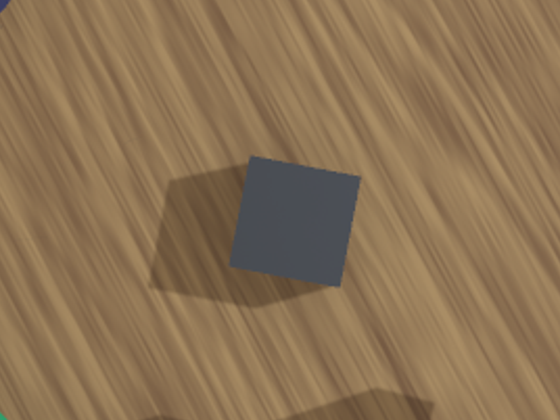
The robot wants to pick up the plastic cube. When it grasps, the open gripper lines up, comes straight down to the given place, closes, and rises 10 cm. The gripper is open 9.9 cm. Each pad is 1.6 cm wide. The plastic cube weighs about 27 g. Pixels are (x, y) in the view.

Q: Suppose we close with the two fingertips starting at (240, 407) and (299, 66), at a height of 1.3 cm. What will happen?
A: It's held firmly, and lifts cleanly.
